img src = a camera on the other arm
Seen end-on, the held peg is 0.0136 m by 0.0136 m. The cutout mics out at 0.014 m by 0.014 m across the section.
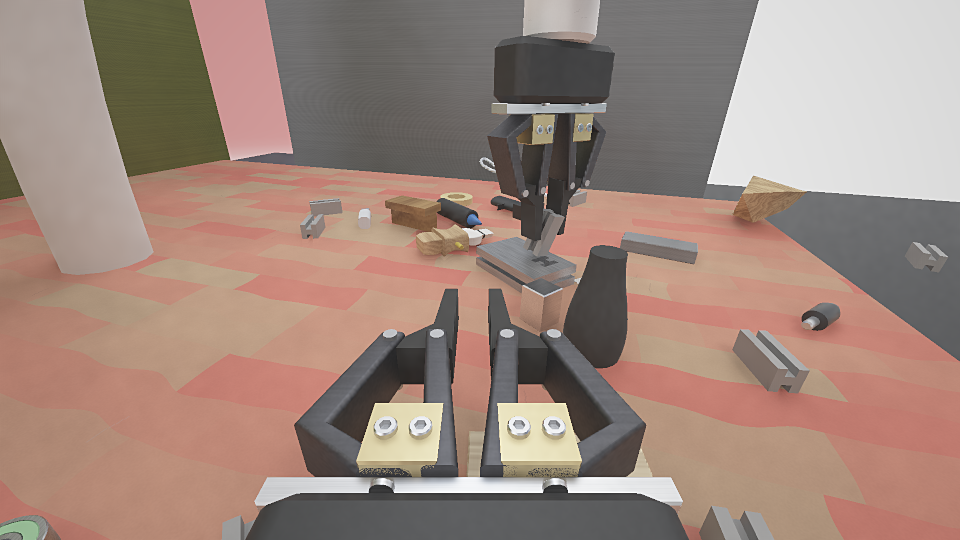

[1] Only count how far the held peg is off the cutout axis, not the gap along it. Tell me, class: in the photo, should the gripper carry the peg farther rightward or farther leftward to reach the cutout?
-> It should carry it farther rightward.
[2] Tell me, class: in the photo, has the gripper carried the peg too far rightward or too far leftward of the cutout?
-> It has carried it too far leftward.
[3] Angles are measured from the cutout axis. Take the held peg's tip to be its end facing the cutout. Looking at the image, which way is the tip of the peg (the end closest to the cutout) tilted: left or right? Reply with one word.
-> left
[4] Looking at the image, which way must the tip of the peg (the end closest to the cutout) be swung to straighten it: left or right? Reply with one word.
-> right
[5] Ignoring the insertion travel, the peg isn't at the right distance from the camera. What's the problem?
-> It's too far from the camera.
